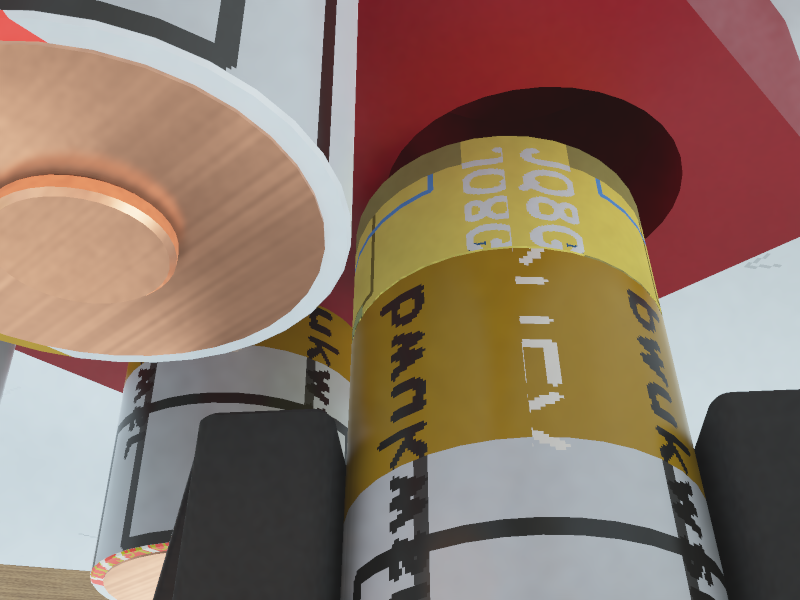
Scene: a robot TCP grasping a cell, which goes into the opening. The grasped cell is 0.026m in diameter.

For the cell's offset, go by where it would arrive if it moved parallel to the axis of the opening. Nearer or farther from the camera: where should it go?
nearer

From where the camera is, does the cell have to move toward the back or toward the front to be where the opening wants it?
front

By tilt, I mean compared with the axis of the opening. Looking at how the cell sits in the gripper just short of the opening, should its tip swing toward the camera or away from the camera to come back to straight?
Its tip should swing 7° toward the camera.

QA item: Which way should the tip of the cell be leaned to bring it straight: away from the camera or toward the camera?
The tip should be leaned 7° toward the camera.

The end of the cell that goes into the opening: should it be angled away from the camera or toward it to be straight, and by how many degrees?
Toward the camera, 7°

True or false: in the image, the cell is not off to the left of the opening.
False
